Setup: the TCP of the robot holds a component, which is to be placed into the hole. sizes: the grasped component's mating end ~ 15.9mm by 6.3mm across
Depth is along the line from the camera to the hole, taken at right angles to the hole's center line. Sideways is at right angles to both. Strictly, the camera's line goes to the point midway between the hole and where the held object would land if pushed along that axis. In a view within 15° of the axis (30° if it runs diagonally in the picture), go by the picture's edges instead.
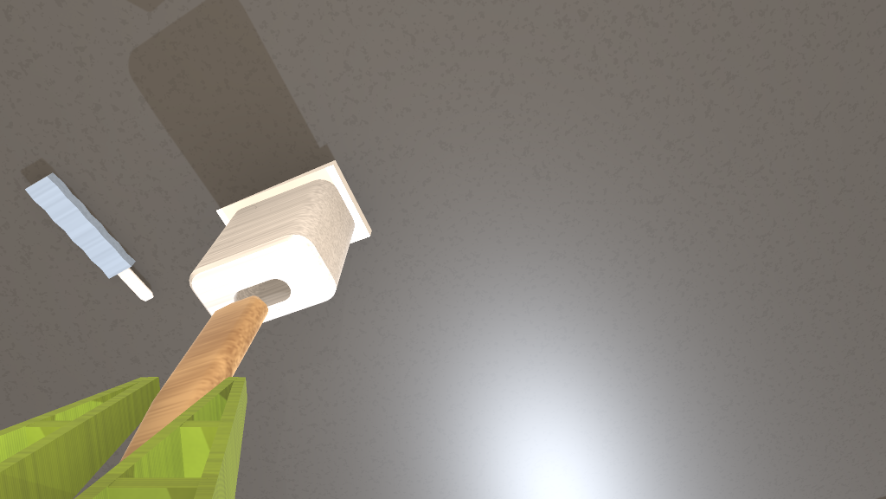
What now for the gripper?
Swing the component's tail end 3° right, pivoting on its leading end. Move the component 3 mm right and 4 mm away from the camera. Then slide it straight in.
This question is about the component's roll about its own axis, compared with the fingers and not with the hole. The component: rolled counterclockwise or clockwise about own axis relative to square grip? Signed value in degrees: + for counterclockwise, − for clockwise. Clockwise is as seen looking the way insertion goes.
23
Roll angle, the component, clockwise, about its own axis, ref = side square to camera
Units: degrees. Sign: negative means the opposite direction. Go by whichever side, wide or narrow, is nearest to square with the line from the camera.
33
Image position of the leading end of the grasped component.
[245, 304]
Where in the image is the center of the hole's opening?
[262, 295]
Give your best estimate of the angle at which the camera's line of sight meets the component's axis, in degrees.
41
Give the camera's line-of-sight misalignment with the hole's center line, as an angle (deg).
38
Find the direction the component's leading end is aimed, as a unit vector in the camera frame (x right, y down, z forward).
[0.06, -0.49, 0.87]
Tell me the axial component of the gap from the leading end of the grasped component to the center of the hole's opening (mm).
11
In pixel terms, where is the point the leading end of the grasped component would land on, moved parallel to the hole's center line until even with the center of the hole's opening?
[257, 282]
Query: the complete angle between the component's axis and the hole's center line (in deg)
3
